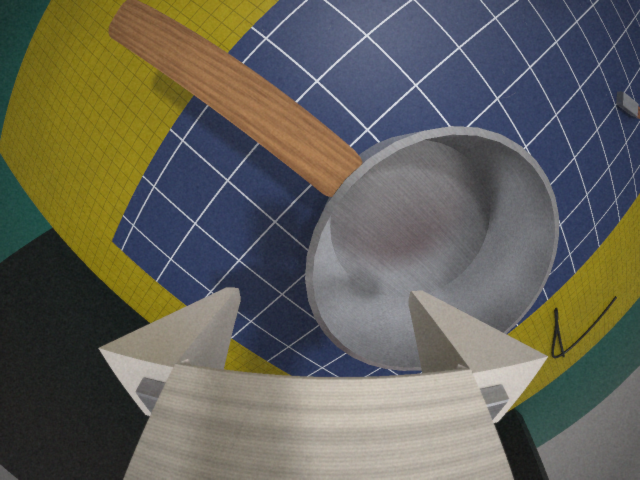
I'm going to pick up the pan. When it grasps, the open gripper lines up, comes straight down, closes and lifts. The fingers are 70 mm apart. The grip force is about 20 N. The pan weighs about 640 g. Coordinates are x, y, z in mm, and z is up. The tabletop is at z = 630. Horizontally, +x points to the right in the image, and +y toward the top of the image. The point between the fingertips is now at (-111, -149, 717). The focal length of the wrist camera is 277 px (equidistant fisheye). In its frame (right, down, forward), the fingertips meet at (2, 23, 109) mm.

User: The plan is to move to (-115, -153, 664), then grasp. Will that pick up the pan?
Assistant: Yes
